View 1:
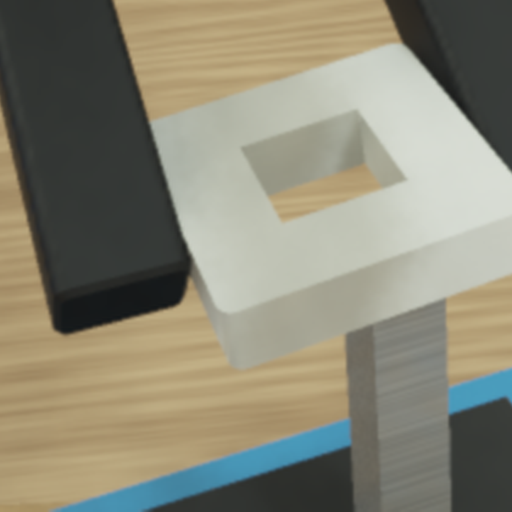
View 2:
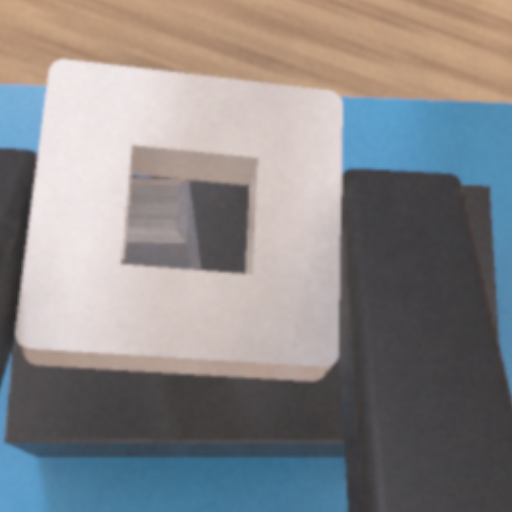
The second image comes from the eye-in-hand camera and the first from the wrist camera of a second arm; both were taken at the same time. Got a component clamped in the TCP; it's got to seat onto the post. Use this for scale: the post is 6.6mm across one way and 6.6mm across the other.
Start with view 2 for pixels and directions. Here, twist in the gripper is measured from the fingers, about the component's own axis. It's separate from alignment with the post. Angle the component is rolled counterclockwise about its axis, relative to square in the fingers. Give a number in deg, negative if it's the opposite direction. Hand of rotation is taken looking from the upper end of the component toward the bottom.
0
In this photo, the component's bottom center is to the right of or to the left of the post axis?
Right
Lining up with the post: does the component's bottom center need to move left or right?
Left
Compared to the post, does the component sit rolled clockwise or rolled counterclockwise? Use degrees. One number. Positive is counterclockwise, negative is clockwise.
-2
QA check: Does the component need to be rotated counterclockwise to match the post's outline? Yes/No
Yes
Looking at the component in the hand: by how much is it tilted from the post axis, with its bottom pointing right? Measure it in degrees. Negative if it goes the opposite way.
-6
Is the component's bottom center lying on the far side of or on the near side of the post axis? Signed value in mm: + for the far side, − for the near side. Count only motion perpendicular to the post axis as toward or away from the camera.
-4.8
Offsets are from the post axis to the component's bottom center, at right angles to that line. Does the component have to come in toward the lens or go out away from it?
out
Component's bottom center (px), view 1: (330,219)
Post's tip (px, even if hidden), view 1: (392,273)
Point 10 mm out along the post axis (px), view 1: (388,173)
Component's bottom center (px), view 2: (187,234)
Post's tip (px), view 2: (152,206)
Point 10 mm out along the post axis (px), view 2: (142,165)
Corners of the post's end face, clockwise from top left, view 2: (130,184), (176,185), (175,228), (127,227)
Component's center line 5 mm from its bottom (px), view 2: (190,213)
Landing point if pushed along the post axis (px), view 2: (189,247)
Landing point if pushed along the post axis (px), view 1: (333,256)
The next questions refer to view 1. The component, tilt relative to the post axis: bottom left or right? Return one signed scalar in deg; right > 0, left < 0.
5
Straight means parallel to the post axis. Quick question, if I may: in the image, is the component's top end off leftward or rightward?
It is off 5° leftward.
